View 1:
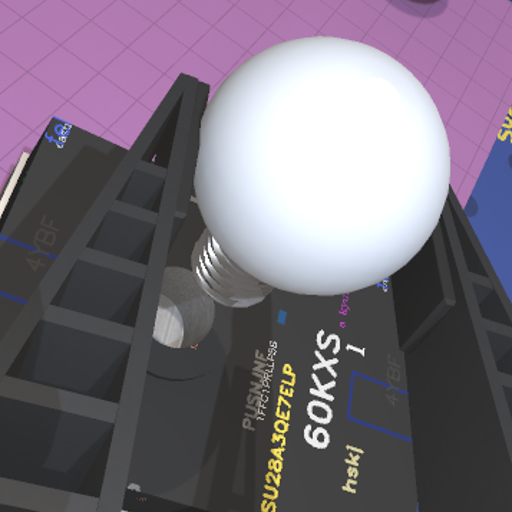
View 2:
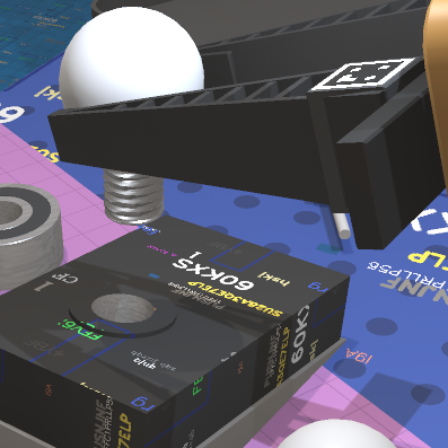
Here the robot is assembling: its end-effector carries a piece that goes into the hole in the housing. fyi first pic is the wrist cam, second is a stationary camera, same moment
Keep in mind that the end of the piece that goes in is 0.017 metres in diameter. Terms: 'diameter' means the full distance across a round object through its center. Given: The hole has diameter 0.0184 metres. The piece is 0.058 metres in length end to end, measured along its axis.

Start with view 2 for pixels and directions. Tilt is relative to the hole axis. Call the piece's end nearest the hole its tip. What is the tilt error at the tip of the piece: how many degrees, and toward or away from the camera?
7° away from the camera

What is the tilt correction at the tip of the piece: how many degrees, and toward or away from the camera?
7° toward the camera

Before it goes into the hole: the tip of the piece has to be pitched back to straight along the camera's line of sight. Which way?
Toward the lens

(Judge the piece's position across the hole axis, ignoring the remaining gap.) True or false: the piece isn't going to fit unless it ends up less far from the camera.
False

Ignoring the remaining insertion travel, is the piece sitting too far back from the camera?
No.

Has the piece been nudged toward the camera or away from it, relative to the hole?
Toward it

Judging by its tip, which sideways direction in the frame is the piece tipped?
Right

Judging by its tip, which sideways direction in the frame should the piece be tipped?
Left

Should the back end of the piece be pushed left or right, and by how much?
Right, 5°

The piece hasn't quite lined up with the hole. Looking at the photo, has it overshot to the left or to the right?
It has overshot to the right.

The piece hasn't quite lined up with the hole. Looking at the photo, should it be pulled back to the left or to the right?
It should be pulled back to the left.

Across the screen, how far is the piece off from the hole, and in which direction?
1 mm to the right
